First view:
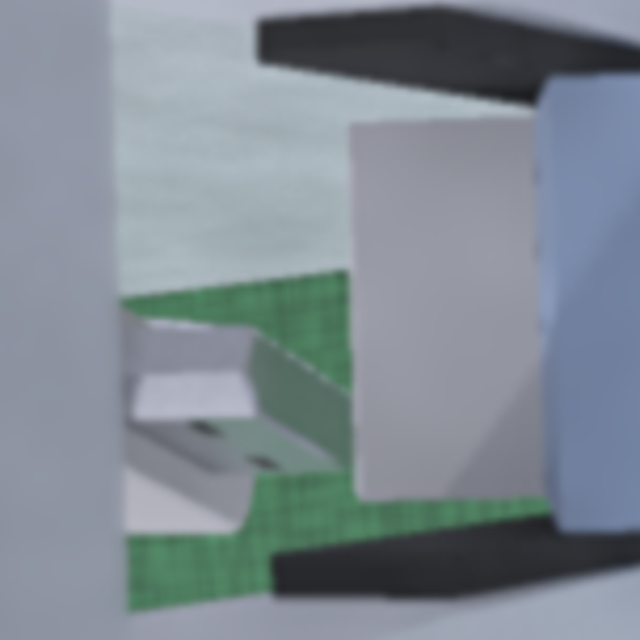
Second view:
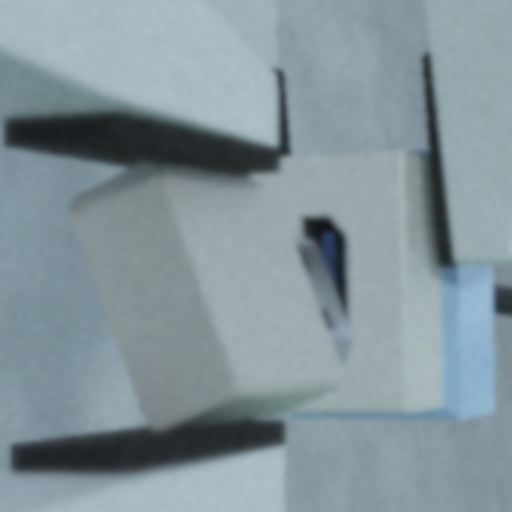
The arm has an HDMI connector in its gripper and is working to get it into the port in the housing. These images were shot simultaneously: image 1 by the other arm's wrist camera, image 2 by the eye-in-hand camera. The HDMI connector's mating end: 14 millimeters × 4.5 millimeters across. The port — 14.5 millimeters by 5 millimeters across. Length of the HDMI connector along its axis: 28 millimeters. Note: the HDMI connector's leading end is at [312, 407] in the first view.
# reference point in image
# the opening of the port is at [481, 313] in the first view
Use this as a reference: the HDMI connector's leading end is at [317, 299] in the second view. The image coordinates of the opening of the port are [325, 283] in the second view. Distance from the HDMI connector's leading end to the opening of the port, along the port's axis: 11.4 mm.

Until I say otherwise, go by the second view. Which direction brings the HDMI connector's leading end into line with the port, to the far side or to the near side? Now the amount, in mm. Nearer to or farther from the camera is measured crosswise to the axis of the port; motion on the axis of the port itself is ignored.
far side, 5.2 mm
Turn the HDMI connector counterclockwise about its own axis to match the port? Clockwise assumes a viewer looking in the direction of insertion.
no
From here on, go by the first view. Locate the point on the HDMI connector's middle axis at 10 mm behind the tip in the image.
[151, 411]
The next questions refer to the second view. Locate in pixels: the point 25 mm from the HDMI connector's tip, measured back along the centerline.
[170, 296]
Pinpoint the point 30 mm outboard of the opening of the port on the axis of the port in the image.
[162, 276]
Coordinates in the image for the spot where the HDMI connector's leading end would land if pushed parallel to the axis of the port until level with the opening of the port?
[368, 300]
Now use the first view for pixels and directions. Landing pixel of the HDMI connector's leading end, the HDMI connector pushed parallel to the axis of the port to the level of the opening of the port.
[500, 403]
